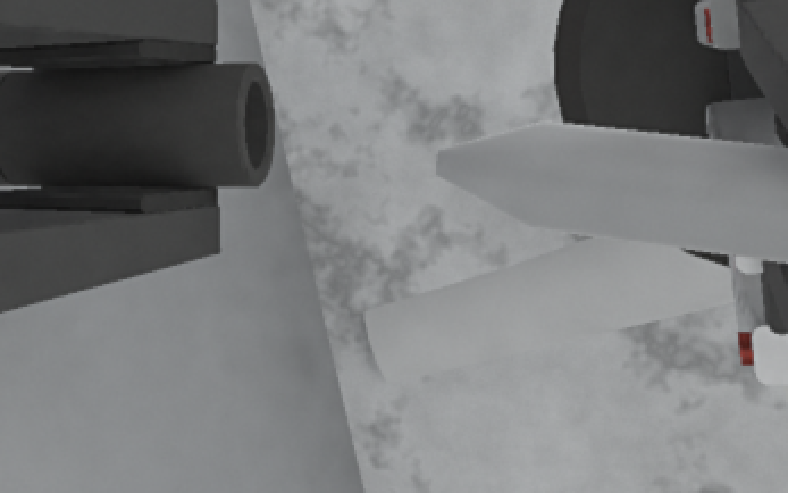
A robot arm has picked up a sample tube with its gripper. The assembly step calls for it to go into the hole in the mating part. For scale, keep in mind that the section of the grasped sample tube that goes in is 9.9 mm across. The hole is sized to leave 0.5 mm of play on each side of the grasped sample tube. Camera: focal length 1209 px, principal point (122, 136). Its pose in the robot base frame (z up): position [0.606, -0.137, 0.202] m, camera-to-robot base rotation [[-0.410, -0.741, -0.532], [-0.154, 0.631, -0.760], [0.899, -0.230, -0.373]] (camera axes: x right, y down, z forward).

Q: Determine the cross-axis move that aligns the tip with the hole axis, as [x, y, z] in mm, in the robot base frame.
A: [-14.9, -23.7, 1.1]
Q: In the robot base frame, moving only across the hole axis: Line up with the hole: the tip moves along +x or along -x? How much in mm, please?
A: -x, 15 mm
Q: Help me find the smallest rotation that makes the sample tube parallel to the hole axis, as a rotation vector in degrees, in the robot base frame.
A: [3, 7, -1]
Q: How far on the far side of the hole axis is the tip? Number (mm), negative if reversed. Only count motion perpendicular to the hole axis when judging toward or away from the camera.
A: -28
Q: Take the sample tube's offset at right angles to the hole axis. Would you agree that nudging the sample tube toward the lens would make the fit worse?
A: Yes
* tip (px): (437, 162)
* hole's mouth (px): (258, 124)
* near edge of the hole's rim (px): (245, 124)
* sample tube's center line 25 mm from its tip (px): (729, 198)
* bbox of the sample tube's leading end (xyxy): [435, 149, 439, 175]
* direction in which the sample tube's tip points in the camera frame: [-0.93, -0.12, 0.35]
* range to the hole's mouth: 15.1 cm
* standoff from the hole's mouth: 26 mm
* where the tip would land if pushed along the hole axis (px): (182, 162)
